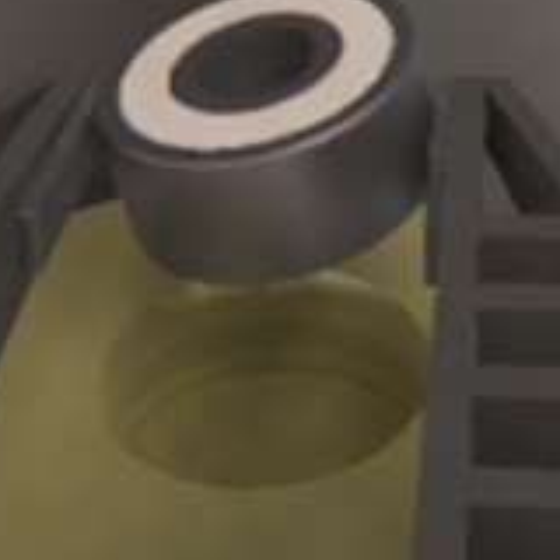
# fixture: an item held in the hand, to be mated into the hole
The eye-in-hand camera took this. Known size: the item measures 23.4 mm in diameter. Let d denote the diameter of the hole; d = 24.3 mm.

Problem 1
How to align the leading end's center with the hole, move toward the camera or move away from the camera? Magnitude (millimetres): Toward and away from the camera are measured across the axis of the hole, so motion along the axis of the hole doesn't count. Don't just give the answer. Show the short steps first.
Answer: Leading end at (285, 173), hole at (266, 366)
Gap along the axis ≈ 12.9 mm
Pushed straight in, it lands at (290, 321)
Its miss has a component of 42.8 px away from the camera
Scale that way ≈ 8.61 px/mm
Offset = 42.8 / 8.61 = 5.0 mm
Answer: Toward, 5.0 mm
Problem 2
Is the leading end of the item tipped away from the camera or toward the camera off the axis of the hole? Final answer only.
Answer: Away
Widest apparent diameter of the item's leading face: 322 px
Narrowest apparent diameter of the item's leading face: 189 px
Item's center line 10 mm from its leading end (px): (255, 60)
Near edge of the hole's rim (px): (269, 488)
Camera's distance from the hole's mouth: 11.9 cm
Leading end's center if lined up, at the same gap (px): (261, 213)
